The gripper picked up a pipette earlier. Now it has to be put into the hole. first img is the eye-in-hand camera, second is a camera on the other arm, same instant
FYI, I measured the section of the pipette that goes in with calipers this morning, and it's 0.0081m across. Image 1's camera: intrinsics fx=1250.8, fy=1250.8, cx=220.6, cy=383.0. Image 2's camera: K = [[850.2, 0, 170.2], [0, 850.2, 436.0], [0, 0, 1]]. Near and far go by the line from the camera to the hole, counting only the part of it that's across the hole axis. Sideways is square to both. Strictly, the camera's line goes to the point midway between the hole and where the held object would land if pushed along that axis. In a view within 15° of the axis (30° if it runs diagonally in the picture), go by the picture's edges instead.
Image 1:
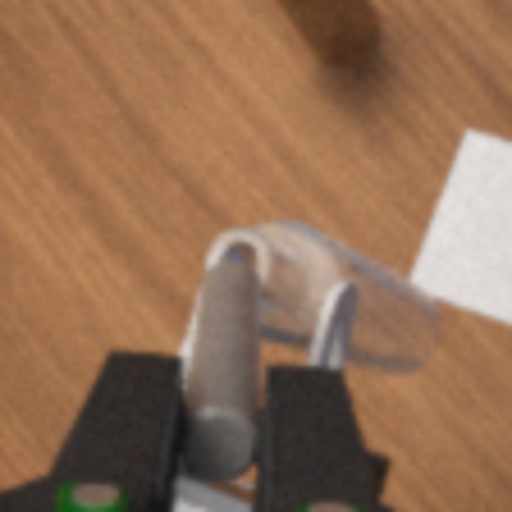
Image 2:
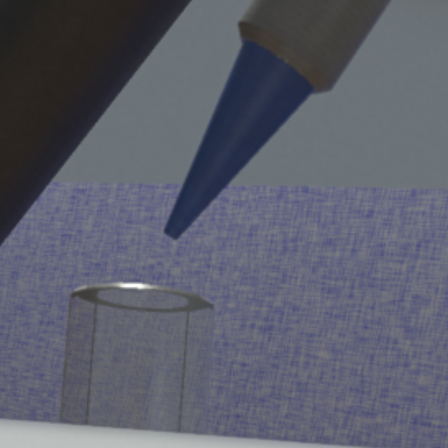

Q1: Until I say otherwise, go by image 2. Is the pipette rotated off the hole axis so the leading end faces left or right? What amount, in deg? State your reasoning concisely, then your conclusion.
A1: Leading end at [169, 236]
20 mm back along its center line: [286, 55]
If it were straight, that would be at [184, 40]
The difference has a component of 97.8 px right
At about 10.22 px/mm, that's 97.8 / 10.22 = 9.6 mm
Its rear end leans asin(9.6 / 20) = 29° that way, so its leading end points left
Final answer: left, 29°
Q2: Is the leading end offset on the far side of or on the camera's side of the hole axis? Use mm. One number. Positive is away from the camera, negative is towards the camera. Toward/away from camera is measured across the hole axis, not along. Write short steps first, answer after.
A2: Image 2: leading end at [169, 236], hole at [143, 298]
Image 1: leading end at [234, 256], hole at [237, 262]
Let g be the gap along the axis, d the offset away from image 2's camera, and s the offset to the right in image 2
s ≈ 2.2 mm
In image 2 it looks 6.4 mm out along the axis: 0.98 g - 0.19 d = 6.4
In image 1 it looks -0.9 mm across the axis (down is positive): -1.0 d - 0.06 s = -0.9
Solving: g = 6.7 mm, d = 0.8 mm
Final answer: 0.8
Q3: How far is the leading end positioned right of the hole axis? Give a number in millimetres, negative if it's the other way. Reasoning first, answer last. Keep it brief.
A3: Leading end at [169, 236], hole at [143, 298]
Gap along the axis ≈ 6.7 mm
Pushed straight in, it lands at [164, 302]
Its miss has a component of 21.7 px right
Scale that way ≈ 10.06 px/mm
Offset = 21.7 / 10.06 = 2.2 mm
Final answer: 2.2
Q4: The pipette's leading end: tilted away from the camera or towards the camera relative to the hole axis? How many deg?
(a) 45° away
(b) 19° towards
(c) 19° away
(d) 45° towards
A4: c
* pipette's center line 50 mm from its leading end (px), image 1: [227, 340]
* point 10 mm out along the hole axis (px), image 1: [217, 254]
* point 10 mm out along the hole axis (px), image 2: [150, 199]
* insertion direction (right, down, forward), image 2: [-0.08, 1.00, -0.03]
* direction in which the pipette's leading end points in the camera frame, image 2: [-0.55, 0.80, 0.24]
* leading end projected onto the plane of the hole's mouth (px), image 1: [247, 262]
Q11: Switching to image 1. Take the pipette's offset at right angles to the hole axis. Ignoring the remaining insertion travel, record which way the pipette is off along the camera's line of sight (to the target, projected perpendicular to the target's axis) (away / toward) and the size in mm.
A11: Toward, 2.1 mm
